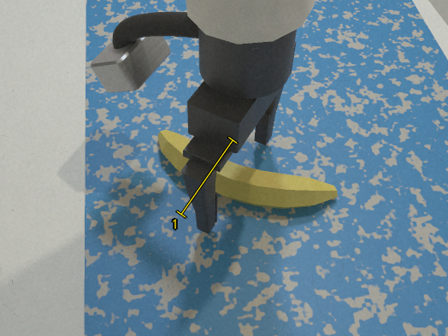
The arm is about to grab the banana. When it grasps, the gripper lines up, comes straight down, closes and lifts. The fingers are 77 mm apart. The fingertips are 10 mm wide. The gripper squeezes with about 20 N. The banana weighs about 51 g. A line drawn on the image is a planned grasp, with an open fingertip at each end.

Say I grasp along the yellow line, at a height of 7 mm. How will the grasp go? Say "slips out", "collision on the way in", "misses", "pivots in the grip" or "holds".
holds
